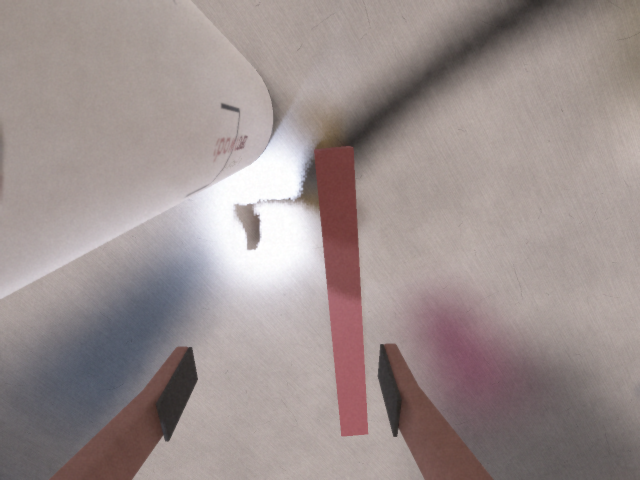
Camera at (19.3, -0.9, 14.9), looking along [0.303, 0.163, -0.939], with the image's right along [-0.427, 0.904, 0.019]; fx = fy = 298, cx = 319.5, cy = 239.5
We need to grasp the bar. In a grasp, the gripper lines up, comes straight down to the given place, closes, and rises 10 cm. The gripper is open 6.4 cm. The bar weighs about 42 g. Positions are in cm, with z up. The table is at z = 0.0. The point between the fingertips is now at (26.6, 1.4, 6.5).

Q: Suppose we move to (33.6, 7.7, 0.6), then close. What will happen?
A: It's held firmly, and lifts cleanly.

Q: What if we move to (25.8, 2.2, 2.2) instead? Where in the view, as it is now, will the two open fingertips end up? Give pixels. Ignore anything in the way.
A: (249, 290) and (382, 288)

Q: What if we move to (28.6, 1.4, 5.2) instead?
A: (193, 374) and (348, 372)
